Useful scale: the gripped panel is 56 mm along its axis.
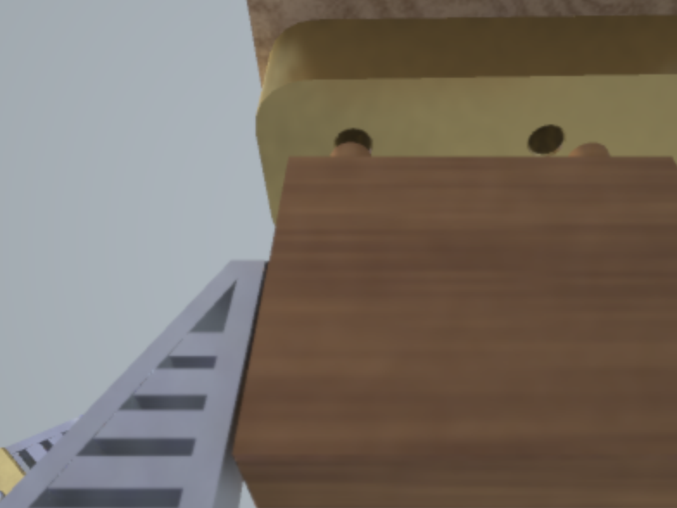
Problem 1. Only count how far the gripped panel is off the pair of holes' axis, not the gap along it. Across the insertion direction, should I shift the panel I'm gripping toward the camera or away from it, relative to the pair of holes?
I should shift it away from the camera.

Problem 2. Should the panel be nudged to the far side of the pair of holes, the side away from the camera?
Yes

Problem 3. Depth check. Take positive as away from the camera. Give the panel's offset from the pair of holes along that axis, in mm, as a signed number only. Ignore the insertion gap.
-10.2

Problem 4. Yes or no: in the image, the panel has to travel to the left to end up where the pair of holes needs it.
Yes

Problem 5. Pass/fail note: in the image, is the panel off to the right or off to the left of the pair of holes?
Off to the right

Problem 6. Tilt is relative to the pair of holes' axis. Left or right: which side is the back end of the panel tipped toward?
Left
